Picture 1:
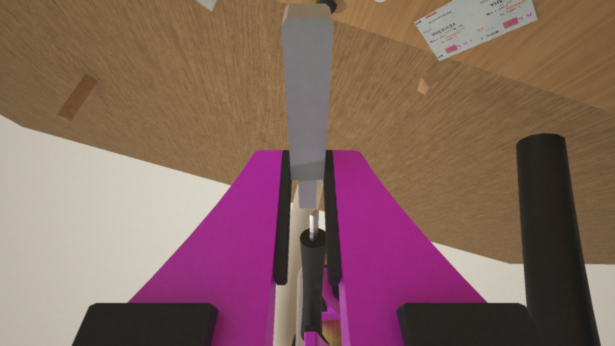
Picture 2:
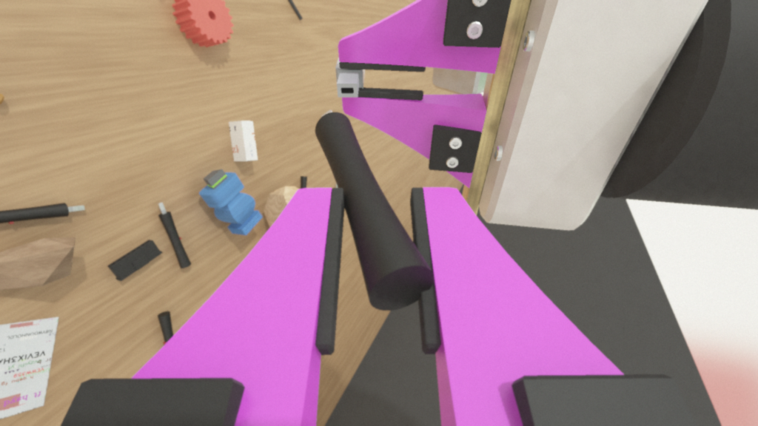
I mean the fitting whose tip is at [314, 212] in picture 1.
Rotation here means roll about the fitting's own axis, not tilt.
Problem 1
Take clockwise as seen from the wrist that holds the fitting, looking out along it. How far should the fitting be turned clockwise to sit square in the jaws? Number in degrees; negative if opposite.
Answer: +30

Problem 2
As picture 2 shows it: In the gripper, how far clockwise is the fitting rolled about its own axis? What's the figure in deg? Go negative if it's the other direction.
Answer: -30
